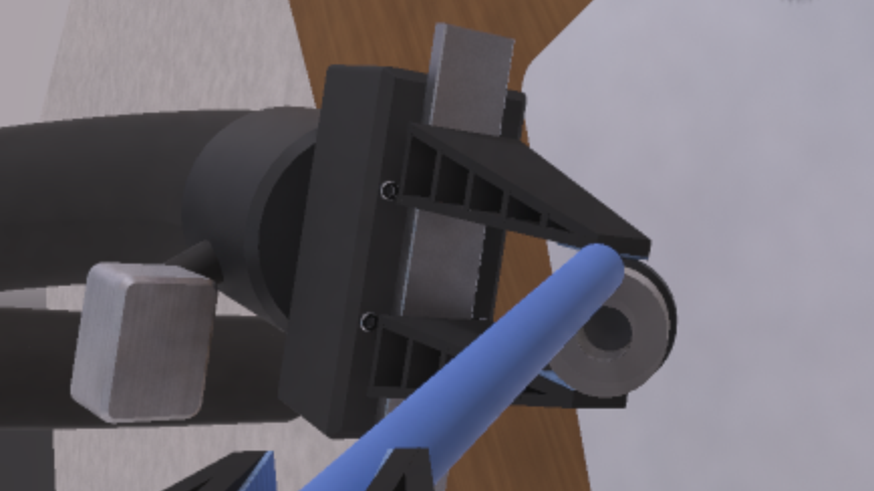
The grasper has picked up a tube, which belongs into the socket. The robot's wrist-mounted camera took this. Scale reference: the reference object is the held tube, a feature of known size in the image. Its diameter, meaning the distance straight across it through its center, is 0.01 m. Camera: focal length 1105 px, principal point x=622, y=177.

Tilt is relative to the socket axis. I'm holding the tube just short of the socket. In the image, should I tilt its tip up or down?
Down
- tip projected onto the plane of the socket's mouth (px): x=599, y=268
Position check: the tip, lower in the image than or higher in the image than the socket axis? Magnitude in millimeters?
12.4 mm higher
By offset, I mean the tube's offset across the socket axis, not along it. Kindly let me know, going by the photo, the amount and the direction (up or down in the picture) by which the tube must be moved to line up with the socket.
Down, 12.4 mm
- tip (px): x=598, y=269
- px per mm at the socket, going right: 5.2
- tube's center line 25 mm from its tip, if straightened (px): x=586, y=281
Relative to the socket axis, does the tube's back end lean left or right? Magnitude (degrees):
12° left
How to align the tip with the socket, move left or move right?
right
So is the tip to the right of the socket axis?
no
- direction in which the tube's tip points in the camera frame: [0.26, -0.19, 0.95]
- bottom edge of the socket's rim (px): x=604, y=361
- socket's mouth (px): x=604, y=333
